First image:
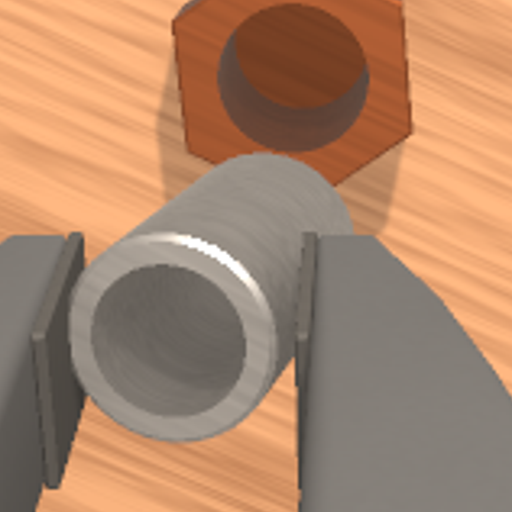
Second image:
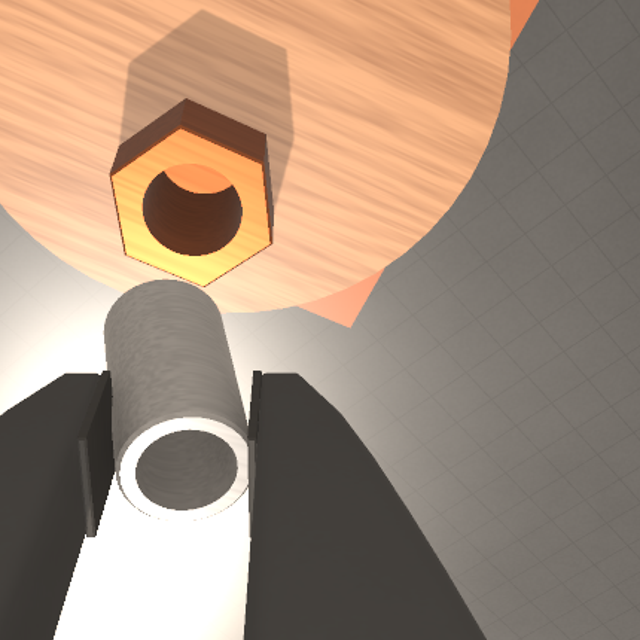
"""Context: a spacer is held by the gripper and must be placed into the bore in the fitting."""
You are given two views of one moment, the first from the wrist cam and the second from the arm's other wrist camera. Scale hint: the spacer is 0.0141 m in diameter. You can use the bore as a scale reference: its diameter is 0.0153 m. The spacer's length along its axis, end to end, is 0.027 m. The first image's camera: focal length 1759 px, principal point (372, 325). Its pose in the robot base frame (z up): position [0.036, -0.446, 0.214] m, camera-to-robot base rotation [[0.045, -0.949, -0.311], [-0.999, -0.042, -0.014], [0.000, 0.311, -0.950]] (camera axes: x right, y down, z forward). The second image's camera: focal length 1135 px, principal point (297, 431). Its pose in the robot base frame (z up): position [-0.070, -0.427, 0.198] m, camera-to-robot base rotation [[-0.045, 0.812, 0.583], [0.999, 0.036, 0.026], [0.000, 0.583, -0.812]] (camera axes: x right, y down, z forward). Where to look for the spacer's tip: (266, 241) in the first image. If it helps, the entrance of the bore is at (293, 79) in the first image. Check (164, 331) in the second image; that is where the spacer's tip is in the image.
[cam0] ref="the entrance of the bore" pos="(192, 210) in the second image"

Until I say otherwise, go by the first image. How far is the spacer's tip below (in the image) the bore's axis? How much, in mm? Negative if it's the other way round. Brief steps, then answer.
Tip at (266, 241), bore at (293, 79)
Gap along the axis ≈ 44.4 mm
Pushed straight in, it lands at (291, 126)
Its miss has a component of 47.7 px toward the bottom of the picture
Scale that way ≈ 9.68 px/mm
Offset = 47.7 / 9.68 = 4.9 mm
Answer: 4.9
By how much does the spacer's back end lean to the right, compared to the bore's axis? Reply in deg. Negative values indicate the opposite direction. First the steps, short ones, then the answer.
Tip at (266, 241)
20 mm back along its center line: (196, 312)
If it were straight, that would be at (249, 320)
The difference has a component of 53.1 px to the left
At about 14.86 px/mm, that's 53.1 / 14.86 = 3.6 mm
Its back end leans asin(3.6 / 20) = 10° that way, so its tip points to the right
Answer: -10
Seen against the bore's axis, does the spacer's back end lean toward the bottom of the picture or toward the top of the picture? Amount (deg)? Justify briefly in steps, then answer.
Tip at (266, 241)
20 mm back along its center line: (196, 312)
If it were straight, that would be at (249, 320)
The difference has a component of 6.0 px toward the top of the picture
At about 14.07 px/mm, that's 6.0 / 14.07 = 0.4 mm
Its back end leans asin(0.4 / 20) = 1° that way, so its tip points toward the bottom of the picture
Answer: 1° up
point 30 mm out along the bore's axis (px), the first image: (278, 141)
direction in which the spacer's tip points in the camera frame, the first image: [0.18, -0.29, 0.94]
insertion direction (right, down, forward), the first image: [0.00, -0.31, 0.95]
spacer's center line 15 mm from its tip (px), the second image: (175, 404)
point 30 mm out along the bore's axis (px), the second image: (175, 308)
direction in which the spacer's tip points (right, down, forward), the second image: [-0.18, -0.59, 0.79]
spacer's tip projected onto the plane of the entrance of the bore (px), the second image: (192, 180)
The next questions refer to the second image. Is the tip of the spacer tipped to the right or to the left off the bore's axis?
left
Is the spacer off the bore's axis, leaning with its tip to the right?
no
